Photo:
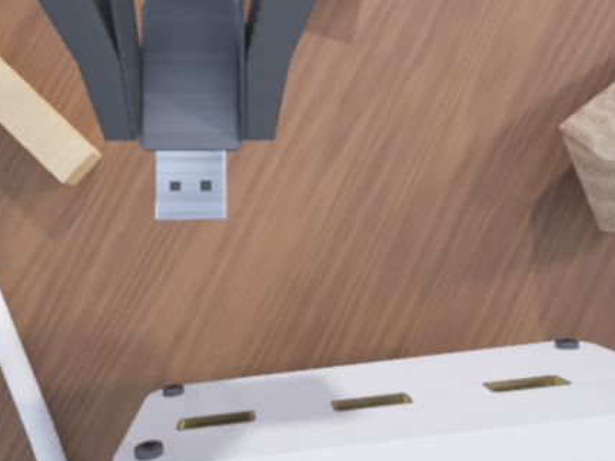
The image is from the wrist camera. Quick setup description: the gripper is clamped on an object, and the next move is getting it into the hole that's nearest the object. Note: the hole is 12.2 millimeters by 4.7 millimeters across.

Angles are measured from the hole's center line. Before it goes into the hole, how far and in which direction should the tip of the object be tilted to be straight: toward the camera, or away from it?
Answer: 3° toward the camera
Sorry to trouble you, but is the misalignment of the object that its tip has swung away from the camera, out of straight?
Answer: Yes
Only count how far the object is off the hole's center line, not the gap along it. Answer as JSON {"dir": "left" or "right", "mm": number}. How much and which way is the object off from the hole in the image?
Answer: {"dir": "left", "mm": 0.6}
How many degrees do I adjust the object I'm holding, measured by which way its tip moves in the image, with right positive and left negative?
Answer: 6°
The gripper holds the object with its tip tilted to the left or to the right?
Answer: The tip is tilted to the left.
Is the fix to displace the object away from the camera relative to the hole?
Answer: Yes
